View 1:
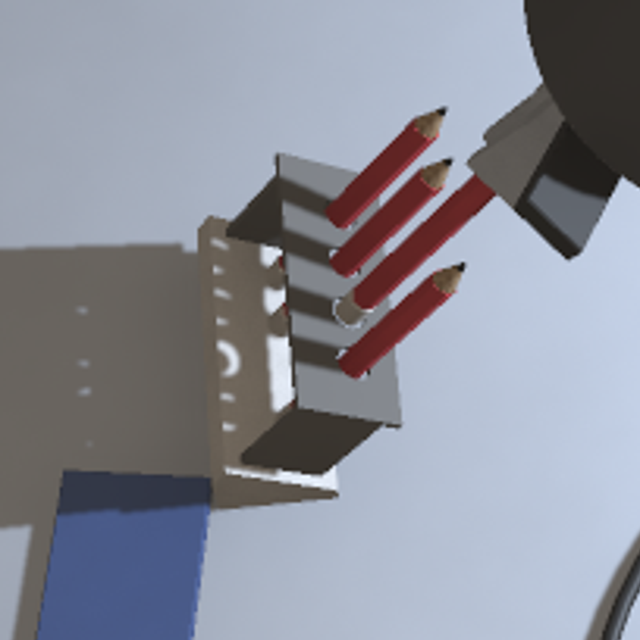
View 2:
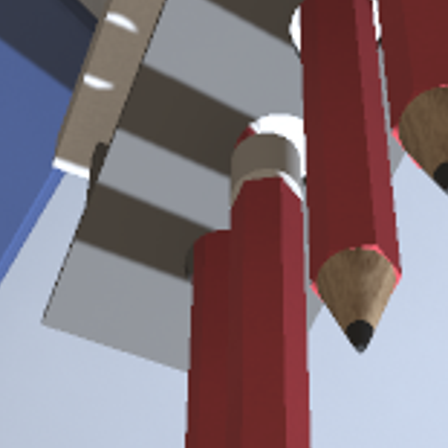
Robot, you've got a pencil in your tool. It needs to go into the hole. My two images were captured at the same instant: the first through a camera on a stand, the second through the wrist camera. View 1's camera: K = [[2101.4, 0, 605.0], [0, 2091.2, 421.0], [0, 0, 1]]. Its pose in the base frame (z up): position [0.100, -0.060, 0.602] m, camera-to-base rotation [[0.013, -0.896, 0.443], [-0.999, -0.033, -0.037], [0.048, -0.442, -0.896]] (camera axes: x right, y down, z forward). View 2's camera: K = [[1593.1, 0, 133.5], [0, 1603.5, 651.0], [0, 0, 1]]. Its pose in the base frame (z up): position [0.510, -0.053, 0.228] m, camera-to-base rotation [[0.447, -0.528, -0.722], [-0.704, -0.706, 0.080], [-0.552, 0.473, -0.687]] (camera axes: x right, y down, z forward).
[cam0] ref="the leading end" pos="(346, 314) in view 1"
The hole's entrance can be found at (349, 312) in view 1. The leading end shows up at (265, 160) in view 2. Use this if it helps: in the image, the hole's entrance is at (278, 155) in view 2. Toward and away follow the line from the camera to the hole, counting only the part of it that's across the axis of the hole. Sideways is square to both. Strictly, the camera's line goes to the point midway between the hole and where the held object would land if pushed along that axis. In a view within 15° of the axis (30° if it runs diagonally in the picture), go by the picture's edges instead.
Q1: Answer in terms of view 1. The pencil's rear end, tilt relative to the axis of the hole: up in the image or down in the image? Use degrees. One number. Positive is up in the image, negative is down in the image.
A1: 0
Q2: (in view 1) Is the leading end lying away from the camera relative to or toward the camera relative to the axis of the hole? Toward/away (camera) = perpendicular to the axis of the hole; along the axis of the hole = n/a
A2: toward
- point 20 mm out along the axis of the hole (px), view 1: (383, 280)
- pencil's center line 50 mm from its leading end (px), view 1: (433, 233)
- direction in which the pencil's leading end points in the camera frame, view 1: [-0.58, 0.43, 0.70]
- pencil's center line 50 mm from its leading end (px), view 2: (267, 413)
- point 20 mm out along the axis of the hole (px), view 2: (279, 245)
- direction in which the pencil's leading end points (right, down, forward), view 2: [0.05, -0.73, 0.68]
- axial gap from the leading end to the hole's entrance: 0.1 mm
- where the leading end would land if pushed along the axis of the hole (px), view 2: (265, 159)
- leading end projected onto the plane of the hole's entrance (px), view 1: (346, 314)
